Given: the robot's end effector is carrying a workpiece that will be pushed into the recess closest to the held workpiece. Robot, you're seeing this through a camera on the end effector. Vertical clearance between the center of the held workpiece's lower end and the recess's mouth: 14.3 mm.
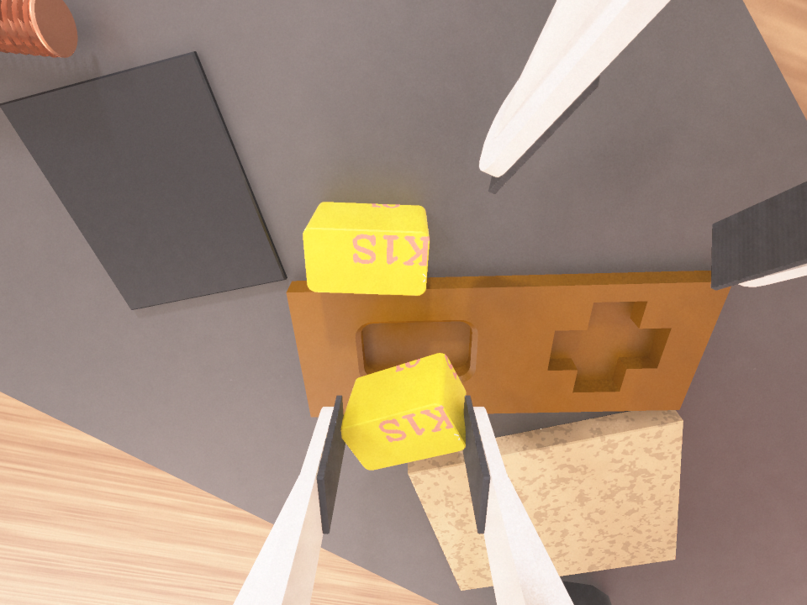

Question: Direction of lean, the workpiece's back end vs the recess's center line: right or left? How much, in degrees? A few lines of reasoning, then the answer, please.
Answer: Leading end at (409, 386)
20 mm back along its center line: (403, 426)
If it were straight, that would be at (410, 426)
The difference has a component of 7.5 px left
At about 2.95 px/mm, that's 7.5 / 2.95 = 2.5 mm
Its back end leans asin(2.5 / 20) = 7° that way, so its leading end points right
=> left, 7 degrees

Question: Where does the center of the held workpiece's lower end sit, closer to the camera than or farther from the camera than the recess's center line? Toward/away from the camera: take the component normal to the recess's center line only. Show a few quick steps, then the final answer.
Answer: Leading end at (409, 386), recess at (416, 354)
Gap along the axis ≈ 14.3 mm
Pushed straight in, it lands at (409, 362)
Its miss has a component of 8.2 px farther from the camera
Scale that way ≈ 1.95 px/mm
Offset = 8.2 / 1.95 = 4.2 mm
=> farther

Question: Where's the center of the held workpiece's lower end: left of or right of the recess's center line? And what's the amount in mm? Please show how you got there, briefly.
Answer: Leading end at (409, 386), recess at (416, 354)
Gap along the axis ≈ 14.3 mm
Pushed straight in, it lands at (409, 362)
Its miss has a component of 7.5 px left
Scale that way ≈ 2.46 px/mm
Offset = 7.5 / 2.46 = 3.0 mm
=> left, 3.0 mm

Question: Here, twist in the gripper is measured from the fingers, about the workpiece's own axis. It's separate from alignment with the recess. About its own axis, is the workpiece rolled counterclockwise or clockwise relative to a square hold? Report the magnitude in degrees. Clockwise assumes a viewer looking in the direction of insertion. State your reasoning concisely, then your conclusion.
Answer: Across its leading end, its midline runs from (366, 399) to (456, 373)
Square in the fingers, that would run from (360, 382) to (460, 391)
So it's rolled about 27° counterclockwise
=> counterclockwise, 27 degrees

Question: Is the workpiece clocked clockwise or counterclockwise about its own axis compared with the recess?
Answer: counterclockwise

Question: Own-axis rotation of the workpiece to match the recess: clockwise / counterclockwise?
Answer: clockwise

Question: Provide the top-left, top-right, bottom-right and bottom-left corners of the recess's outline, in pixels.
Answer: (359, 326), (473, 323), (470, 379), (364, 382)

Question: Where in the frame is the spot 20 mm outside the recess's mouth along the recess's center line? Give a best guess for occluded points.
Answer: (418, 388)

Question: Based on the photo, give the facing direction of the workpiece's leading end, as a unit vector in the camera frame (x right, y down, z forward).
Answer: [0.13, -0.51, 0.85]
